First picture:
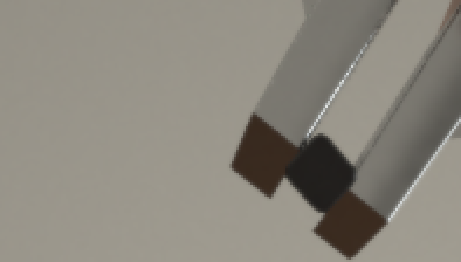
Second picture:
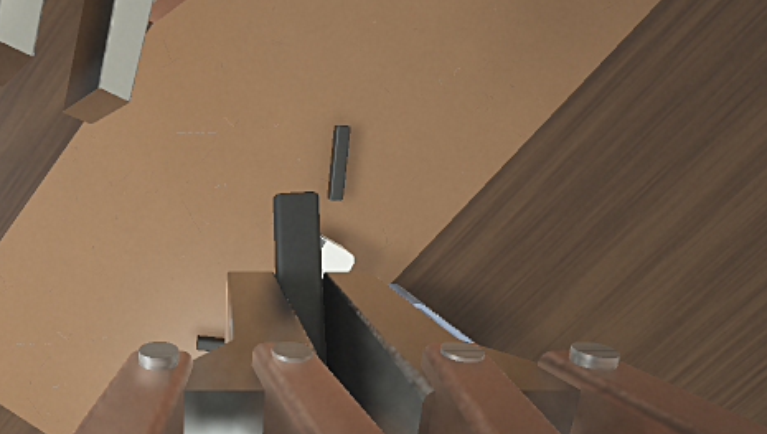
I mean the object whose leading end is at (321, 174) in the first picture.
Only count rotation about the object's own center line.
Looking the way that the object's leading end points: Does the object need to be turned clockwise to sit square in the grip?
Yes
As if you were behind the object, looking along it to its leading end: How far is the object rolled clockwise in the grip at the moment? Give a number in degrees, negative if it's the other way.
-10
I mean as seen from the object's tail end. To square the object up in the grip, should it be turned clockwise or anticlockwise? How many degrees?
10 degrees clockwise
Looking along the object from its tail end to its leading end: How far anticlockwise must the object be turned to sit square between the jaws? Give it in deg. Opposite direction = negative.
-10
